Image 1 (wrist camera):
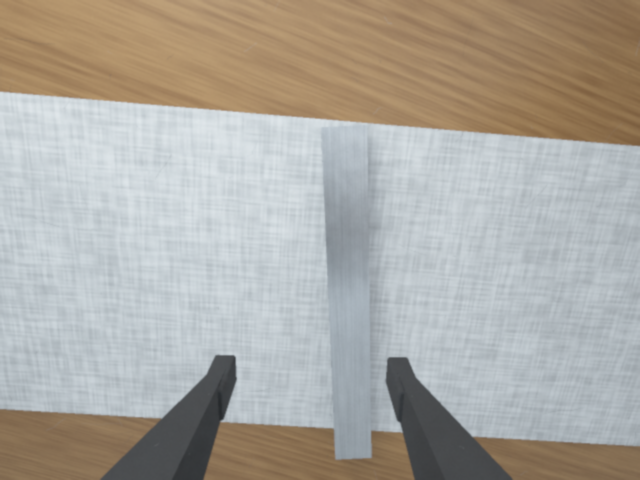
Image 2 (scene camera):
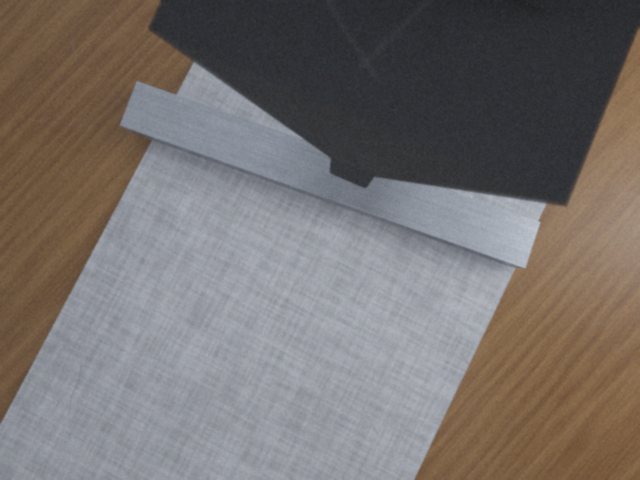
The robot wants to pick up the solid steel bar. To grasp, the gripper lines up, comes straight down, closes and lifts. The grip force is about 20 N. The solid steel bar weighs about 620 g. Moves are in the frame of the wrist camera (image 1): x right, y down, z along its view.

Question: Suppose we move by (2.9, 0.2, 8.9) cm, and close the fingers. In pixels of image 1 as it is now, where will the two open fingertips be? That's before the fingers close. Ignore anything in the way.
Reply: (308, 324) and (404, 326)

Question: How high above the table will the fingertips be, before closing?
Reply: 0.7 cm

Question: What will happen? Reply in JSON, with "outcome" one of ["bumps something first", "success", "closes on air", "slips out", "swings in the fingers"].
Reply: {"outcome": "success"}
